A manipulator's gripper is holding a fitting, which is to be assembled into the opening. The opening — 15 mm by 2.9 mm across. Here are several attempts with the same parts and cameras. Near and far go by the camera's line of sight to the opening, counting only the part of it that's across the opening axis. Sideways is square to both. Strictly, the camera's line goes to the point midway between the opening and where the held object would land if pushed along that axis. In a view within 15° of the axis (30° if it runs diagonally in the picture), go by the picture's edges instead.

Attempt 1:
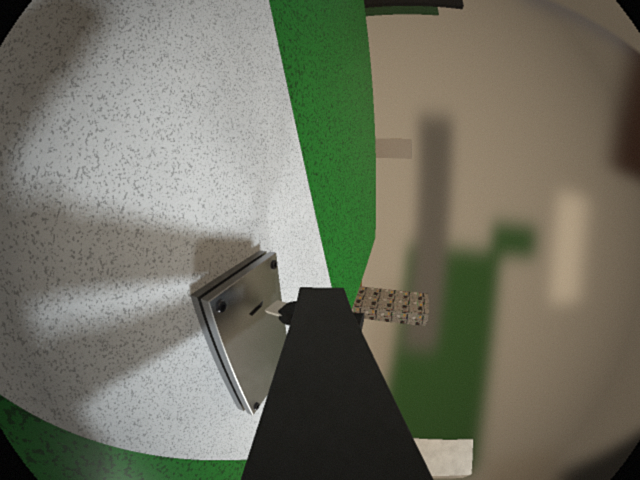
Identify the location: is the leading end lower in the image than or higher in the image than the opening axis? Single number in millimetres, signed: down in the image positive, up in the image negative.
-3.0
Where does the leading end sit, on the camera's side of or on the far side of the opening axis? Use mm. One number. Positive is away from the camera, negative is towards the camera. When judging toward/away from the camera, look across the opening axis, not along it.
3.9
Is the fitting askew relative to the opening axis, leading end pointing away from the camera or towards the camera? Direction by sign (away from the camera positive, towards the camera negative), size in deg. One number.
-1
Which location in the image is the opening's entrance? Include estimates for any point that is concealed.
[256, 308]
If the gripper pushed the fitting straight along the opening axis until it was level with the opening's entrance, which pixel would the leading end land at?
[261, 304]

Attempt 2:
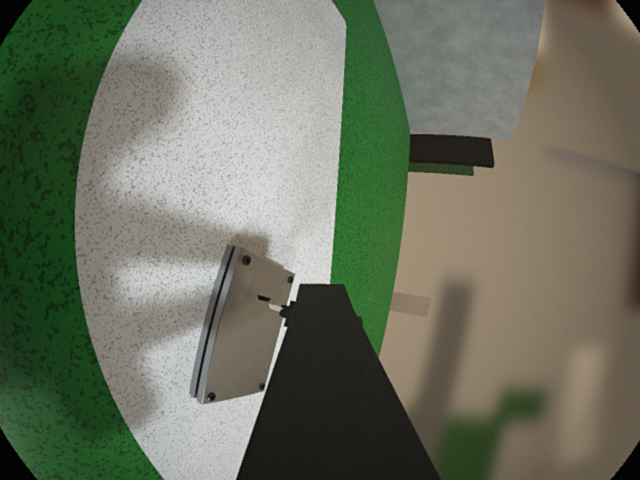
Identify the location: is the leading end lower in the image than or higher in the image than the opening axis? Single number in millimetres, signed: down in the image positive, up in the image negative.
2.7
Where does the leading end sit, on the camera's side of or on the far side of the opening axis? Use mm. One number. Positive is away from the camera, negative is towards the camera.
-2.0
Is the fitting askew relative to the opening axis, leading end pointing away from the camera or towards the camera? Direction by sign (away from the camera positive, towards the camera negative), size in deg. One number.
4
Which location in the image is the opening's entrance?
[264, 298]
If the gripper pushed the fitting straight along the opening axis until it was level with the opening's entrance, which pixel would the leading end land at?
[260, 302]

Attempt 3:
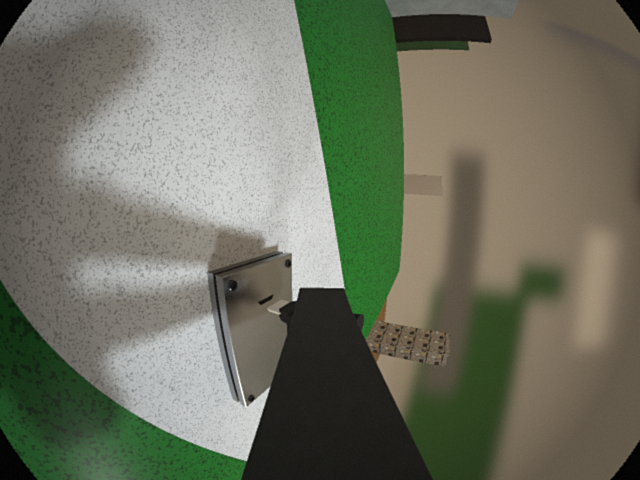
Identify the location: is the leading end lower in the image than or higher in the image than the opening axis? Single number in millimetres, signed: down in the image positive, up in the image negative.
1.8
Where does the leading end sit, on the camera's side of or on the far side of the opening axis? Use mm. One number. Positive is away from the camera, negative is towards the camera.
-1.0
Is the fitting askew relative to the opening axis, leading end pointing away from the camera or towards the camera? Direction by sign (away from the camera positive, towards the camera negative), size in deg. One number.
0
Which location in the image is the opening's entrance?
[266, 300]
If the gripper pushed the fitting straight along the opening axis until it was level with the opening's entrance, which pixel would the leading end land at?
[264, 302]

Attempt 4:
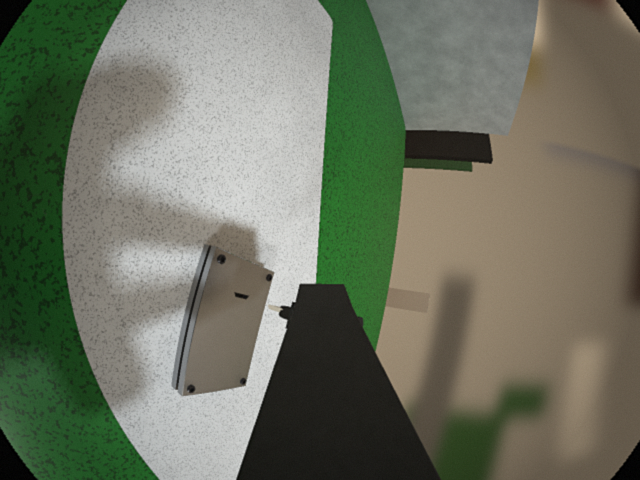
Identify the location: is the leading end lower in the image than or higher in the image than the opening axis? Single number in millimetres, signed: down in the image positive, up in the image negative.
0.0
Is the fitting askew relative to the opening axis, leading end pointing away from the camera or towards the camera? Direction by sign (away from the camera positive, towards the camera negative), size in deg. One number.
0
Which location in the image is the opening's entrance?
[241, 296]
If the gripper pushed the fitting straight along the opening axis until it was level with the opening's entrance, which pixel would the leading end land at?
[241, 296]

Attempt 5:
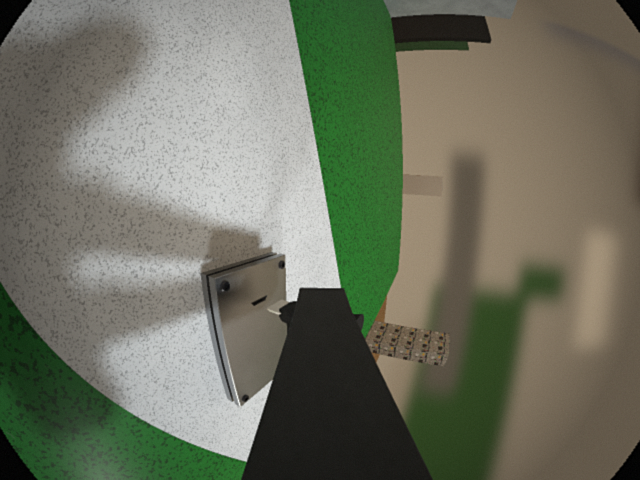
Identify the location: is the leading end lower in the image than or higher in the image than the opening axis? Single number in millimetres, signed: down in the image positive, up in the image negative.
0.0
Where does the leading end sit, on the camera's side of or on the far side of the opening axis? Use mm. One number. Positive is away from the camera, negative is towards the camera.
0.0
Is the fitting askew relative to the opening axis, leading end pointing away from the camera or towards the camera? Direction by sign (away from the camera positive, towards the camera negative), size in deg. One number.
0
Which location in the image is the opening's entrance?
[259, 300]
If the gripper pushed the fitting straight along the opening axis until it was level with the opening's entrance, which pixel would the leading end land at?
[259, 300]

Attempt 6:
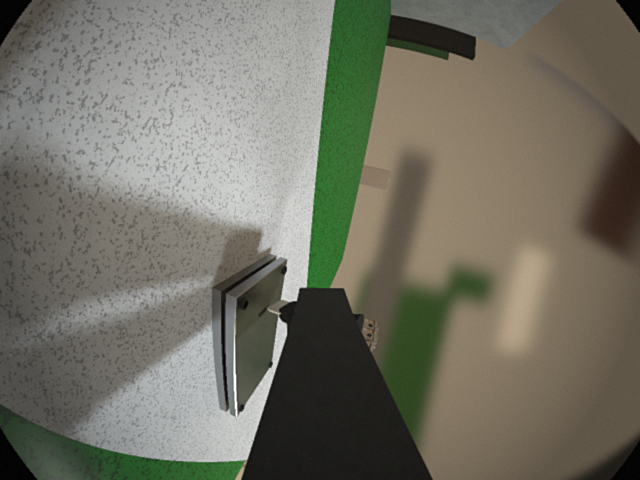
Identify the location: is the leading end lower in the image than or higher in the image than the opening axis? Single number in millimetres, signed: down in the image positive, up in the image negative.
-4.6
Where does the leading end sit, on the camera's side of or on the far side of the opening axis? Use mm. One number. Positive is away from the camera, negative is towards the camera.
4.9
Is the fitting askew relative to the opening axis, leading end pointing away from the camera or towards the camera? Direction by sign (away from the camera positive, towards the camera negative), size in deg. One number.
18
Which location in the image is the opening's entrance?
[263, 310]
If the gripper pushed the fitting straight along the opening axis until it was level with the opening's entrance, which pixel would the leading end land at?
[269, 304]

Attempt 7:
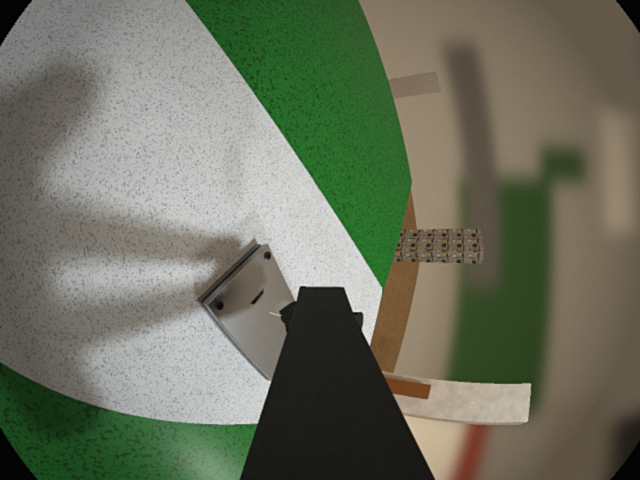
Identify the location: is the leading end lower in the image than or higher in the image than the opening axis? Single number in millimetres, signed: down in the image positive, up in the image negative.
3.2
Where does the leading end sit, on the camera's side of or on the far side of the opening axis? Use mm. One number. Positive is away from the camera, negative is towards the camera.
-3.7
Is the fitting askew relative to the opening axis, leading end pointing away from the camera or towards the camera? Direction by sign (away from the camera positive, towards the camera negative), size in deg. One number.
-1
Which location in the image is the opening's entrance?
[257, 297]
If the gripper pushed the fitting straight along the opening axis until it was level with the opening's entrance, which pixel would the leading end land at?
[252, 301]

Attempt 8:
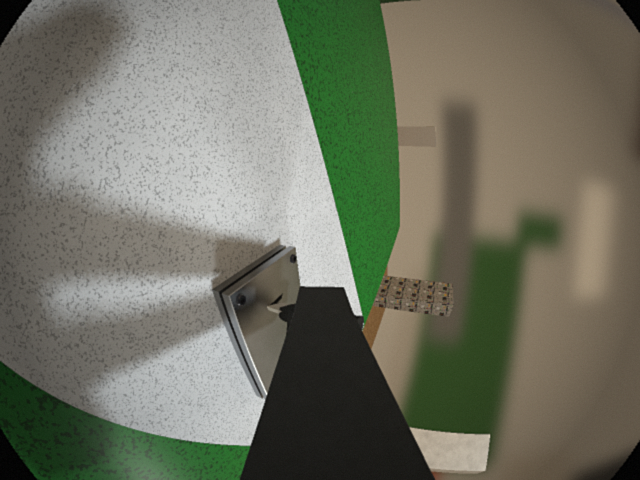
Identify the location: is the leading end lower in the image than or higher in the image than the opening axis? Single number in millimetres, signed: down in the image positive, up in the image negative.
3.2
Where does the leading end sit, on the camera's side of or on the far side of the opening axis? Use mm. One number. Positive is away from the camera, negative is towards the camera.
-1.4
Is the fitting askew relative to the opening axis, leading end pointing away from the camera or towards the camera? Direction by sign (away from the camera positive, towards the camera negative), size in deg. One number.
1
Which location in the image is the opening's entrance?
[276, 301]
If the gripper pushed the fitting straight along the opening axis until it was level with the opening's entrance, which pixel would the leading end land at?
[273, 306]
